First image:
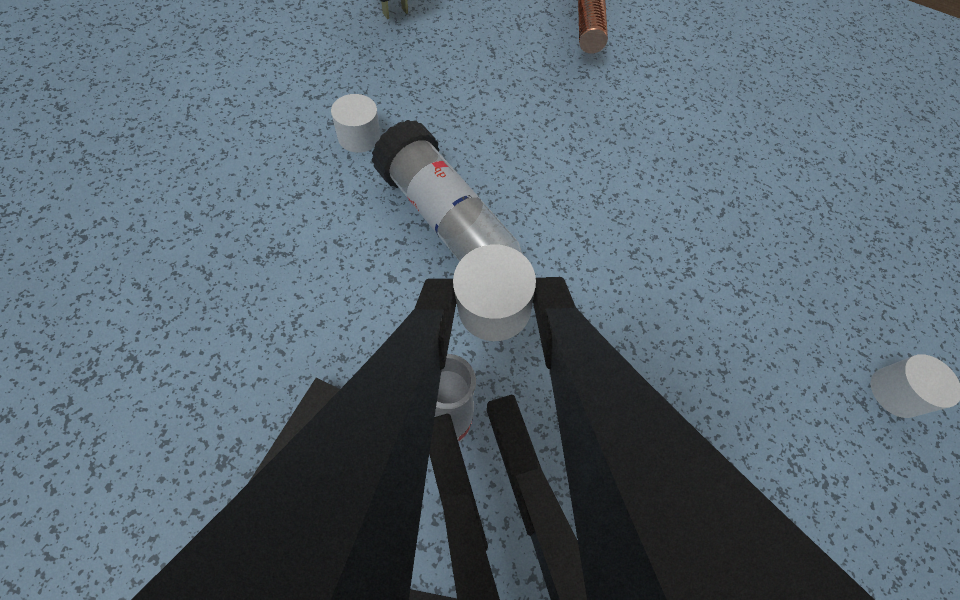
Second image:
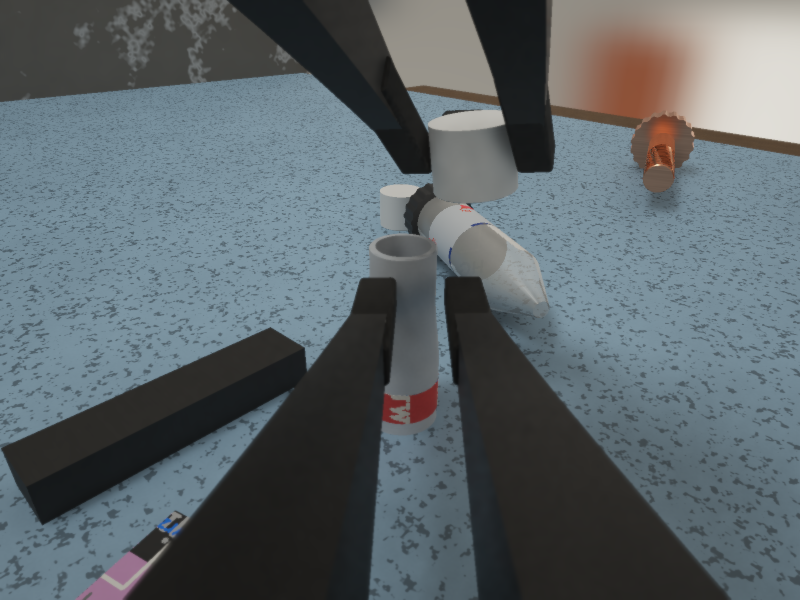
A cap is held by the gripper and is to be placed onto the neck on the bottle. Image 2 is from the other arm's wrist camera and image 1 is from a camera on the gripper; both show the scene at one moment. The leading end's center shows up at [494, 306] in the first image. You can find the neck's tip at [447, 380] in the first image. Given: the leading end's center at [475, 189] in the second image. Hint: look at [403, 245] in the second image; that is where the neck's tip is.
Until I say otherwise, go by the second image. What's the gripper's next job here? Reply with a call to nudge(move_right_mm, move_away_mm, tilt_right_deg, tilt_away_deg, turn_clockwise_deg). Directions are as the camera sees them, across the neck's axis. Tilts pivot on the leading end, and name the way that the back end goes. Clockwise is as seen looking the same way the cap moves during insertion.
nudge(-17.6, -15.9, 7, 1, 0)
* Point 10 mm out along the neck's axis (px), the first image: [448, 369]
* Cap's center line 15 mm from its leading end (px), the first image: [494, 284]
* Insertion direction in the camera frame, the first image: [-0.07, 0.45, 0.89]
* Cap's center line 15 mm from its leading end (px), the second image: [472, 131]
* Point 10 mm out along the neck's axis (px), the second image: [403, 206]
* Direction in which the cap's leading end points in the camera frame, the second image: [0.11, 0.87, 0.48]
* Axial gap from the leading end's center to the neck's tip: 9.8 mm
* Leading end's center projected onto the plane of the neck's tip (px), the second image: [473, 224]
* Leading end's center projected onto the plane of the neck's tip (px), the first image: [491, 320]
